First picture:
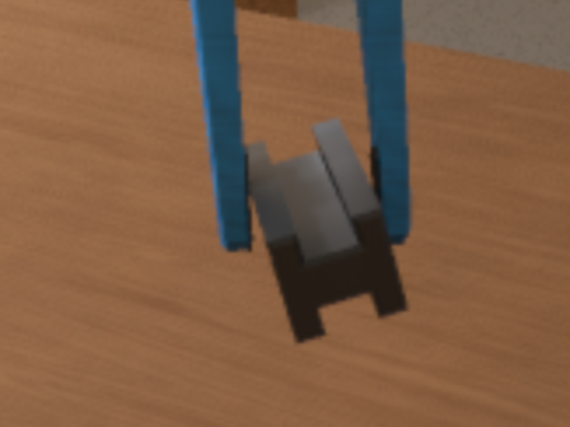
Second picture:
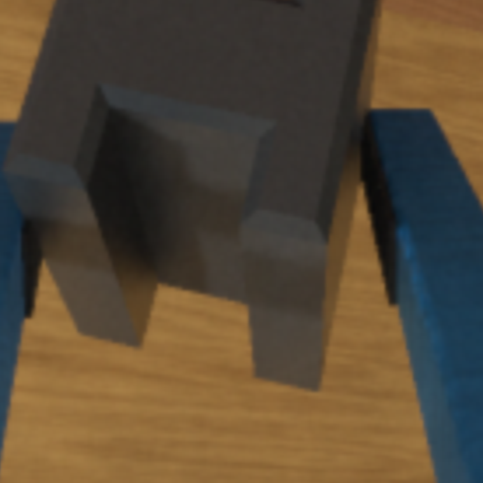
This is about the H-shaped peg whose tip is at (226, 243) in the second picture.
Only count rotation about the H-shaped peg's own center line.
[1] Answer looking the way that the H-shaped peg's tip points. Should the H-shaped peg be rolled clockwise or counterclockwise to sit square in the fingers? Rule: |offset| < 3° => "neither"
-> counterclockwise
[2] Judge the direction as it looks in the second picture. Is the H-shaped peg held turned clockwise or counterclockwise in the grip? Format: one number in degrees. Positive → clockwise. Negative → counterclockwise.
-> +15
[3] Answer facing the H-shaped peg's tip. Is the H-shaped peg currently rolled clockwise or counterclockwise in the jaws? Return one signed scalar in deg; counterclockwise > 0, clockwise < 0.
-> +15
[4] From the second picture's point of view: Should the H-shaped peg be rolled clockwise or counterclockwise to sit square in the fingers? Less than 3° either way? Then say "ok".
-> counterclockwise
